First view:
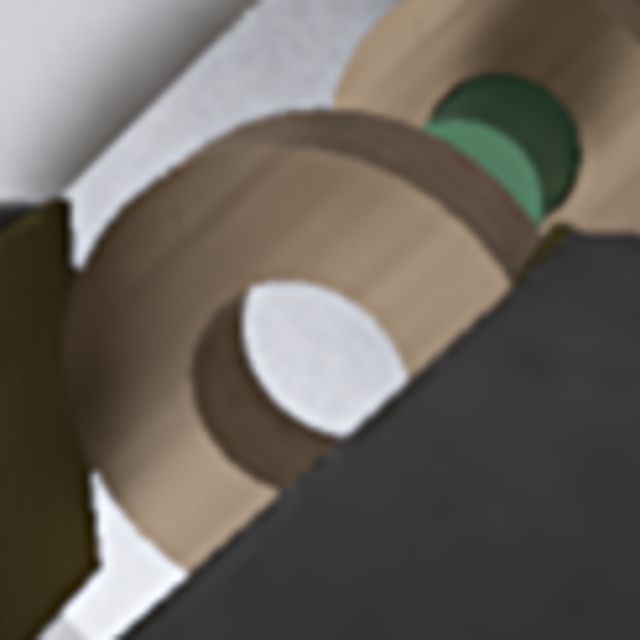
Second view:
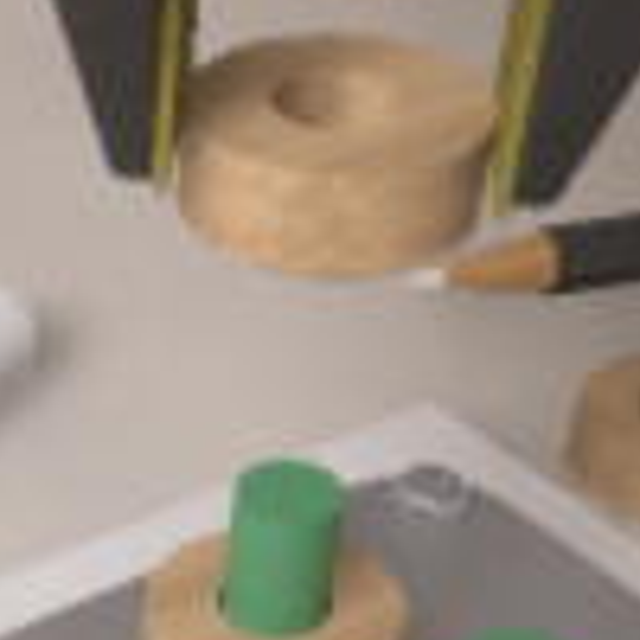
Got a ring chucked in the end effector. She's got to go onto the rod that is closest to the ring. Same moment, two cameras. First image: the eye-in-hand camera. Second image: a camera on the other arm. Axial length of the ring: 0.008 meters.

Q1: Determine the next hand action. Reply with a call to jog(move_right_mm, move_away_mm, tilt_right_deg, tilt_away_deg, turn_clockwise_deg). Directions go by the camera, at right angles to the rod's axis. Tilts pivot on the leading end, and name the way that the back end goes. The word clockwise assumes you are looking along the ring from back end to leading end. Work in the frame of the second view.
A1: jog(0.0, 0.0, 0, 0, 0)
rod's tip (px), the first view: (462, 198)
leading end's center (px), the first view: (345, 336)
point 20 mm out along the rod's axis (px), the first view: (370, 307)
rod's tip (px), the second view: (289, 490)
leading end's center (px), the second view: (326, 203)
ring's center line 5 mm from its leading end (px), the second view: (335, 136)
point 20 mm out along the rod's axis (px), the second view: (320, 259)
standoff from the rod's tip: 24.3 mm
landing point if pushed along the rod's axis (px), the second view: (289, 490)
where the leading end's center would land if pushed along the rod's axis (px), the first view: (461, 198)
